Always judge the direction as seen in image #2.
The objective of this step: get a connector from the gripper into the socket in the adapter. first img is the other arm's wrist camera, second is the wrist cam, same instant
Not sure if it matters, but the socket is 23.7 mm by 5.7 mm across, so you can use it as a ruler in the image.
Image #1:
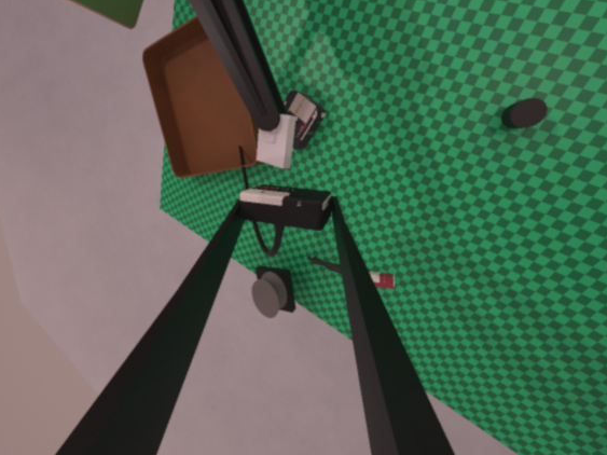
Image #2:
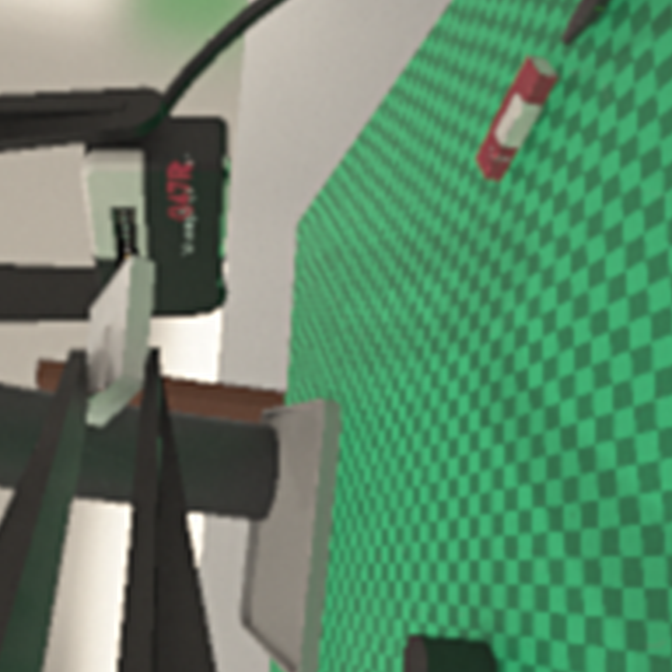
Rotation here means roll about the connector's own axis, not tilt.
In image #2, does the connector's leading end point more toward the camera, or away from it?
Away
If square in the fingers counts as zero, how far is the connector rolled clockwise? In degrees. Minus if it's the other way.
+26
